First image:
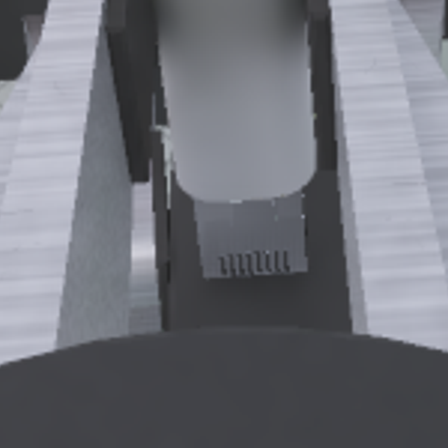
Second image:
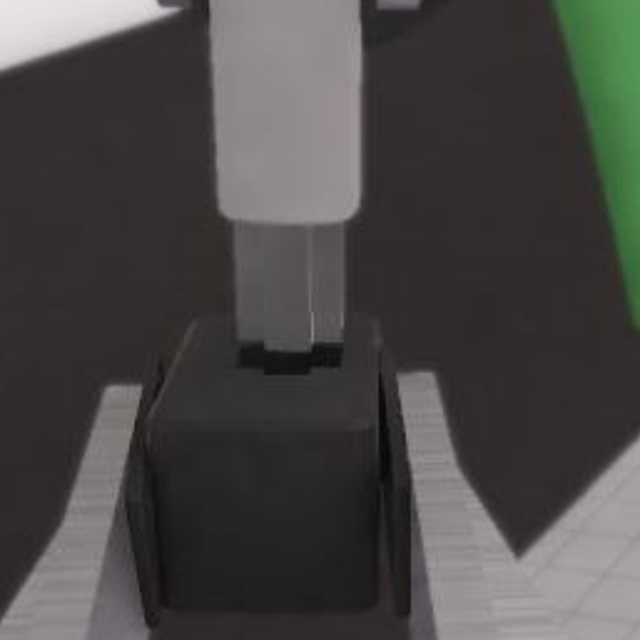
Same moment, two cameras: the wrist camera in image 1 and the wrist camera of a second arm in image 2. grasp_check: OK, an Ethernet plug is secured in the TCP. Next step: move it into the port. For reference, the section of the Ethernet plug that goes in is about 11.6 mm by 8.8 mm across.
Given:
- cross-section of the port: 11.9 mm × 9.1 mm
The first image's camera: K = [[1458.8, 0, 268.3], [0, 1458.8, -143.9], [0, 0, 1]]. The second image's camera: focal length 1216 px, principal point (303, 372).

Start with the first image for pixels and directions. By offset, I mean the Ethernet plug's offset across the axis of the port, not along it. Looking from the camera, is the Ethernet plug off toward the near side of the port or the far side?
Near side
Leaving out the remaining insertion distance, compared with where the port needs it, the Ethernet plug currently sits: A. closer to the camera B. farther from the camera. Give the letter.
A
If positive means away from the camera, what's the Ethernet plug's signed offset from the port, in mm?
-2.8 mm
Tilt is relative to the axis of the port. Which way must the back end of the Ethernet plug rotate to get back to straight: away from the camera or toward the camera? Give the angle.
Toward the camera, 6.9°
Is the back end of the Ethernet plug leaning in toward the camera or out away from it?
away
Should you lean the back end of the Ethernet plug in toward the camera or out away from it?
toward
